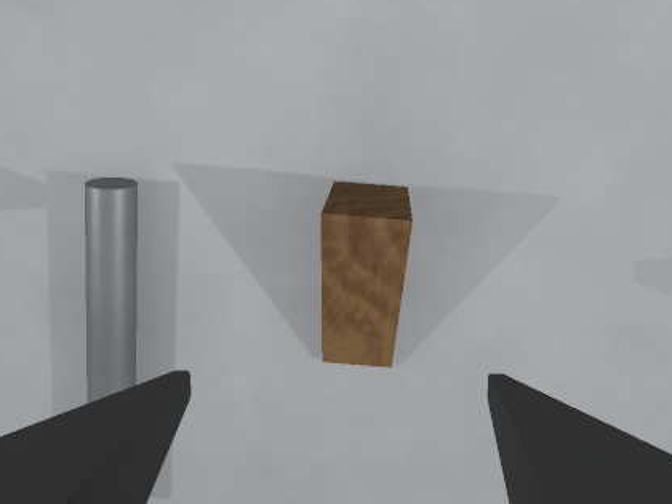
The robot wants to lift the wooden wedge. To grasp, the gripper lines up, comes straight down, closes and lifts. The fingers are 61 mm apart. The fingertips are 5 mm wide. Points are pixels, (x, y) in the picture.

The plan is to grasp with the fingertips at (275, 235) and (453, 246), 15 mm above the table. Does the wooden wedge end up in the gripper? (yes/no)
yes
